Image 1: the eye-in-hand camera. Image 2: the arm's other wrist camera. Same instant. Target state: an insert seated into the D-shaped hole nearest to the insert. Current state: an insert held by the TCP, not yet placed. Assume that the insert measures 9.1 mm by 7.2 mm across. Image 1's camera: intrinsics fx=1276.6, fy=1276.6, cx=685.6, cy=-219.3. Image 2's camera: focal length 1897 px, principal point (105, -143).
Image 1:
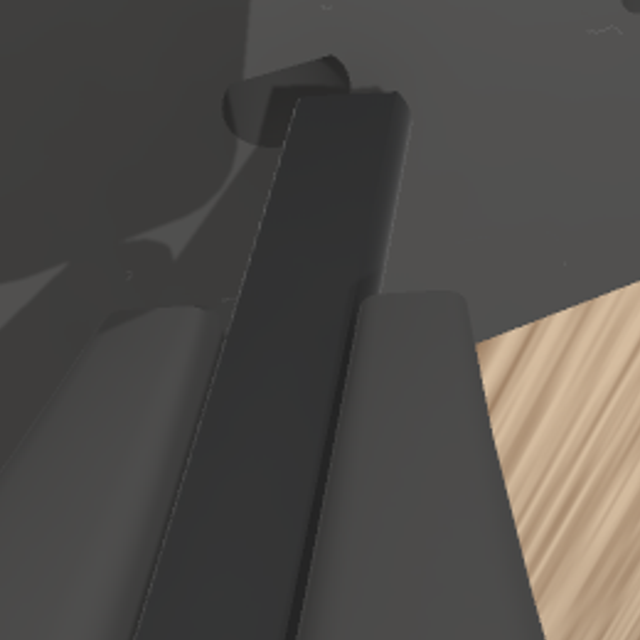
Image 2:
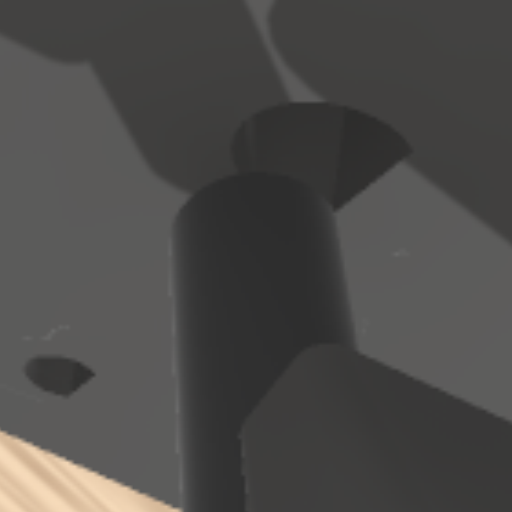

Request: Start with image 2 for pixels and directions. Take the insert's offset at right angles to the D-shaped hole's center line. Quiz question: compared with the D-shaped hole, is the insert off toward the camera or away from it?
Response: Away from it
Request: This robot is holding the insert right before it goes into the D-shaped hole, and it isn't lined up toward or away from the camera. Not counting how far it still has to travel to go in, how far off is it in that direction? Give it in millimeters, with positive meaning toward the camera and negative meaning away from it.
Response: -3.5 mm
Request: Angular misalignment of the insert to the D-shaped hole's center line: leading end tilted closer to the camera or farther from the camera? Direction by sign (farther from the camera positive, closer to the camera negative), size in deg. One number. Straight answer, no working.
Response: +19
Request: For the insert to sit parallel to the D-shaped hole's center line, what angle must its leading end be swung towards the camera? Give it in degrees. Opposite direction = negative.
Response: +19
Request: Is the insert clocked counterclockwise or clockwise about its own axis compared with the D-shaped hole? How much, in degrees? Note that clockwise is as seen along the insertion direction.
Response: 0°
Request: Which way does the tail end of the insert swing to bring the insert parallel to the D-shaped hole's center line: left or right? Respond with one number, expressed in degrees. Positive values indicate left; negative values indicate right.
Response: +10
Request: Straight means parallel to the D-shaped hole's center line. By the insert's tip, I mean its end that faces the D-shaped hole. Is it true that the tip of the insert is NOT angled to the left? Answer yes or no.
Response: no
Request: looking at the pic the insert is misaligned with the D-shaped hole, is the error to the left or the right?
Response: to the left
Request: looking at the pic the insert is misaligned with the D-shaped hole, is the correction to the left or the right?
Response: to the right
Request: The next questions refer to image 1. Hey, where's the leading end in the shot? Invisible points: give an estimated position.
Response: (354, 115)
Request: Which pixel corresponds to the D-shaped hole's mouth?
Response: (287, 97)
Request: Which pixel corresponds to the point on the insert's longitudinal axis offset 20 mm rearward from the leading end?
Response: (302, 329)
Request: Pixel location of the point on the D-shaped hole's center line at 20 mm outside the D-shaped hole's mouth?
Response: (337, 287)
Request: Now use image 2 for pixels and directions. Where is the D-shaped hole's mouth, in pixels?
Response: (323, 161)
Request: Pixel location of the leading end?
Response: (254, 236)
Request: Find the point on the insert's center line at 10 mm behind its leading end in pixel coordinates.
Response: (268, 367)
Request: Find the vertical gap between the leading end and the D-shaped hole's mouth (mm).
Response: 3.0
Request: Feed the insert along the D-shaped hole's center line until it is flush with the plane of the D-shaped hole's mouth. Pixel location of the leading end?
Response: (262, 189)
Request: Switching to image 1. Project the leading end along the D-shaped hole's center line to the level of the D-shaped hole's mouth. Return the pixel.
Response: (346, 90)
